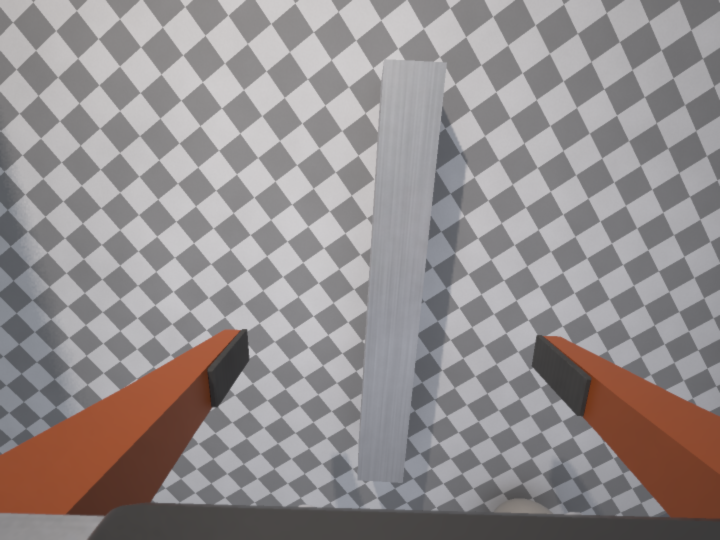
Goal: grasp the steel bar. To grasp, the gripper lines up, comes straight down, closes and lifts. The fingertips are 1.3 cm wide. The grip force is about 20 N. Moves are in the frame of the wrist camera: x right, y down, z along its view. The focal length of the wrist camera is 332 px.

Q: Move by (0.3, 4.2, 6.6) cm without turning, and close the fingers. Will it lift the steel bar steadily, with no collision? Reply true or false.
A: false

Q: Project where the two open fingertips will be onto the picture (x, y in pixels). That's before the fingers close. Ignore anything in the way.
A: (292, 392) and (479, 396)

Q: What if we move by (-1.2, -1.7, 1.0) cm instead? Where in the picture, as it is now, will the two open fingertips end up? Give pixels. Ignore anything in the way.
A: (227, 297) and (490, 302)

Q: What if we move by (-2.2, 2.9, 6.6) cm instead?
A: (249, 369) and (435, 373)

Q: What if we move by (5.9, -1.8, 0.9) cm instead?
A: (400, 294) and (668, 299)

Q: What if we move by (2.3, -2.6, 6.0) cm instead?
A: (326, 274) and (518, 277)
